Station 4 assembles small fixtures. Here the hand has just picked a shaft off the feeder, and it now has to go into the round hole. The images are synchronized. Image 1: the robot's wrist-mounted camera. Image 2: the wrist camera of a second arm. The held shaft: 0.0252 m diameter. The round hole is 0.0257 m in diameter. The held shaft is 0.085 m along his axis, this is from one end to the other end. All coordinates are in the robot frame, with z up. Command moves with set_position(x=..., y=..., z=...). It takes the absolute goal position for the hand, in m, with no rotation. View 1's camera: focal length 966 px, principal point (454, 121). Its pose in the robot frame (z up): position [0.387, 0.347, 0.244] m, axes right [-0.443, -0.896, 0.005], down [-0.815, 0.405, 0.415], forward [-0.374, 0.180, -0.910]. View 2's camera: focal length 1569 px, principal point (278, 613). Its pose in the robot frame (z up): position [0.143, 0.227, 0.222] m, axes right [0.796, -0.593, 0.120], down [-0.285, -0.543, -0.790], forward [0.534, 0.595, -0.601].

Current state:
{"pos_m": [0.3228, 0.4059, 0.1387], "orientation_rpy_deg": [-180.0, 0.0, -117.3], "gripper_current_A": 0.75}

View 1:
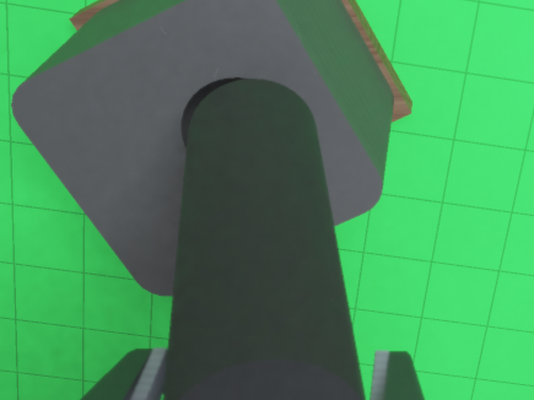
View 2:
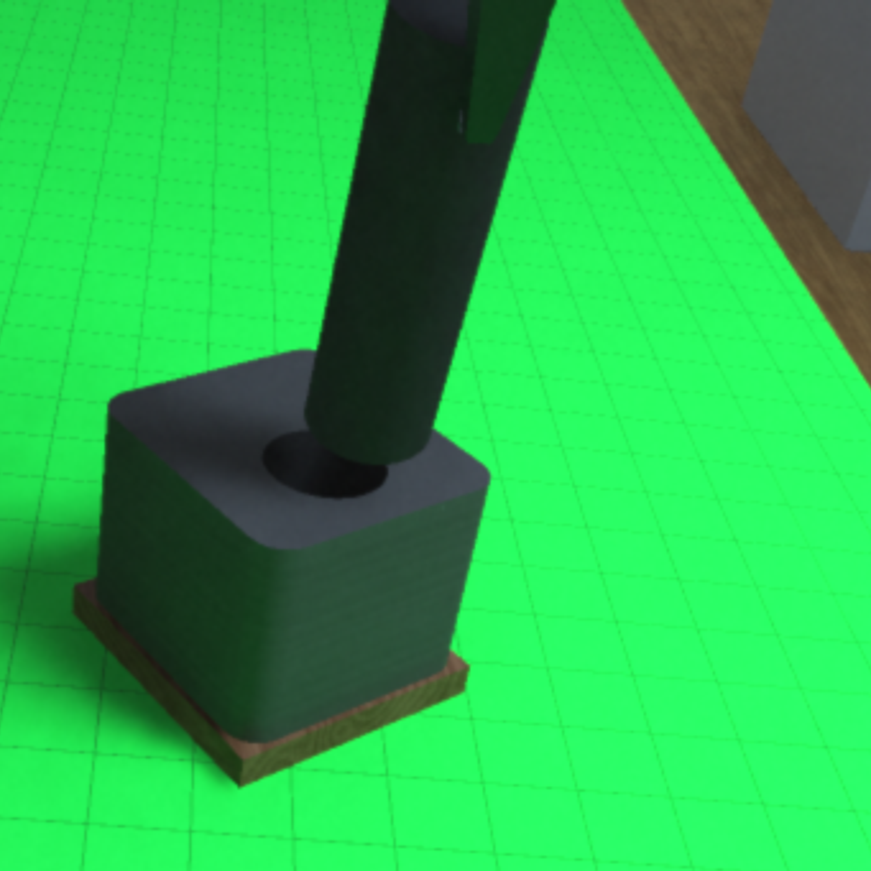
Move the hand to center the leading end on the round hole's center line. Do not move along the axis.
set_position(x=0.3203, y=0.4133, z=0.1387)
